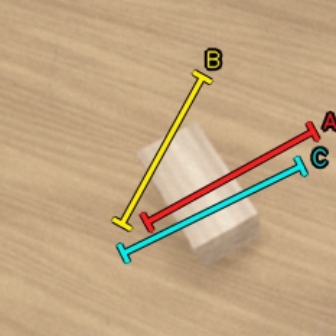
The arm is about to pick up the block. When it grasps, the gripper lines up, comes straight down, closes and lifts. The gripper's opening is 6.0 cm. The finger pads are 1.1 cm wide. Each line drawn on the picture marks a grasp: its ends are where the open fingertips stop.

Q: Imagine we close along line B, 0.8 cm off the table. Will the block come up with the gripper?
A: No.
